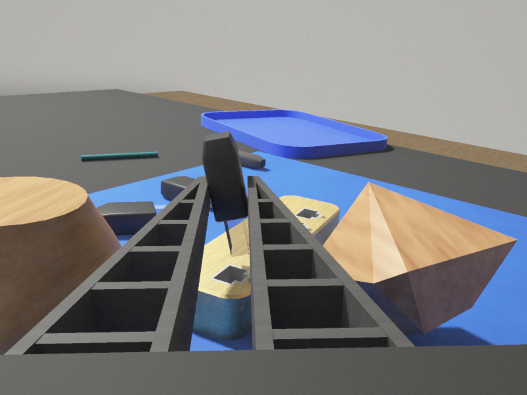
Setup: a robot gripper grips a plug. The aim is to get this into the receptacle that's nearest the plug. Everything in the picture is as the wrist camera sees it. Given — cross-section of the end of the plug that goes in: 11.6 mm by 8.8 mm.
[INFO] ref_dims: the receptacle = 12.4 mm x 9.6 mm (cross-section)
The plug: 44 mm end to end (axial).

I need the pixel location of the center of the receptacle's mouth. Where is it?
(230,274)
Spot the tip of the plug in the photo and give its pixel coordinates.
(240,249)
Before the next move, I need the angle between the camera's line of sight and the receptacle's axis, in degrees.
62°
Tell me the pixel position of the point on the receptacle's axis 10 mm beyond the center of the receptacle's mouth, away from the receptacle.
(231,249)
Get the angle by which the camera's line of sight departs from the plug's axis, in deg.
68°
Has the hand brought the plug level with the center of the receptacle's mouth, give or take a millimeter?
No
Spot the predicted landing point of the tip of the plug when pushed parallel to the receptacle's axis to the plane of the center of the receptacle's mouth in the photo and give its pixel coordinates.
(239,268)
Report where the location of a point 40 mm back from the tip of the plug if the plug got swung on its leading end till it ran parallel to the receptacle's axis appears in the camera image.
(247,145)
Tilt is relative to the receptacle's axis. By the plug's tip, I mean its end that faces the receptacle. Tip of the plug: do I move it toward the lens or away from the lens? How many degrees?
Away from the lens, 2°
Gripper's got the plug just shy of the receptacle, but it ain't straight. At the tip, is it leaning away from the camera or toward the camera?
Toward
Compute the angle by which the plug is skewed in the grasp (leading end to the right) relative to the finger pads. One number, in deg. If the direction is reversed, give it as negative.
10
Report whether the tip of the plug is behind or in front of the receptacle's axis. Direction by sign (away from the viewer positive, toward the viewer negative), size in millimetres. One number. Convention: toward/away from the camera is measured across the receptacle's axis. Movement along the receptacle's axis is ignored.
5.4
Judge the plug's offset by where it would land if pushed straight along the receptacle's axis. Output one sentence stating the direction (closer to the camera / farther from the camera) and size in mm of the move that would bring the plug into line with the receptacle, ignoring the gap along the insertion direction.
Move it 5.4 mm closer to the camera.
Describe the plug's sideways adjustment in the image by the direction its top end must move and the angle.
Right, 14°
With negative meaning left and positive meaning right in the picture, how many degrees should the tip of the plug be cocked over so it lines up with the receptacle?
-14°
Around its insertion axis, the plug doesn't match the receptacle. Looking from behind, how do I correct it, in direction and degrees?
Clockwise by 28°
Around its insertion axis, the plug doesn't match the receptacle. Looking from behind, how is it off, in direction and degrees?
Counter-clockwise by 28°
